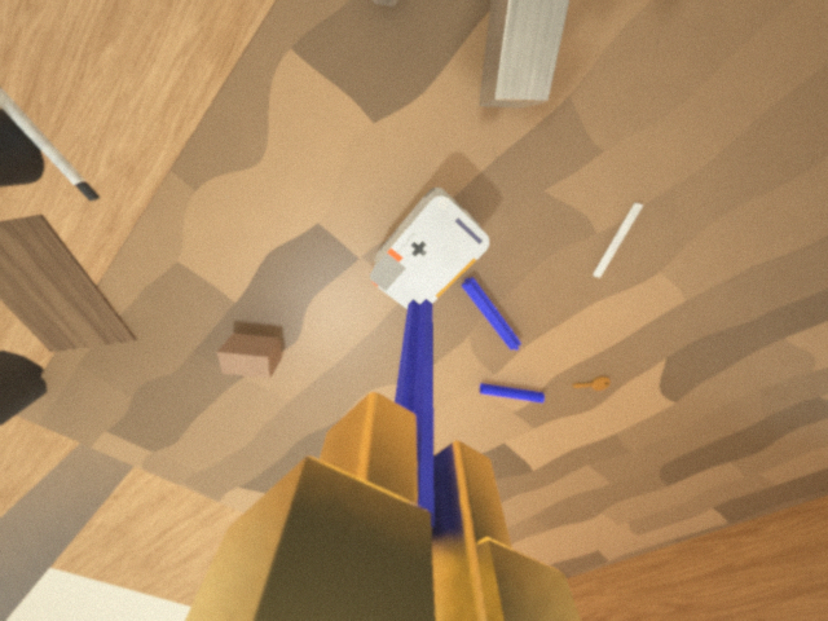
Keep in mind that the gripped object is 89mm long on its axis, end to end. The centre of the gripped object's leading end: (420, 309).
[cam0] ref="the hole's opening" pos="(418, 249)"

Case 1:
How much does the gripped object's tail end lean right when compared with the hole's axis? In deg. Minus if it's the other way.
-3.3
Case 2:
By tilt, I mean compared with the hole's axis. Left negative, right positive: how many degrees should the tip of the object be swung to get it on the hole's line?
-3.3°
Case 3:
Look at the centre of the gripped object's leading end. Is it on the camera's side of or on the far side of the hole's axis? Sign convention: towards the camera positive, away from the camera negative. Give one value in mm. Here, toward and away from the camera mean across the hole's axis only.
1
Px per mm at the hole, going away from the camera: 1.3
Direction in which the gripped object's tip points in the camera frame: [0.05, -0.50, 0.86]
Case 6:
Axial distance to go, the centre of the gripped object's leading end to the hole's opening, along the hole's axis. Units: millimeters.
Unclear from this far: probably 81 to 104 mm. A closer look would settle it.
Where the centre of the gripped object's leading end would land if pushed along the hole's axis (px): (417, 247)
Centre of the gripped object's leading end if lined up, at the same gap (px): (422, 311)
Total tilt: 3.3°
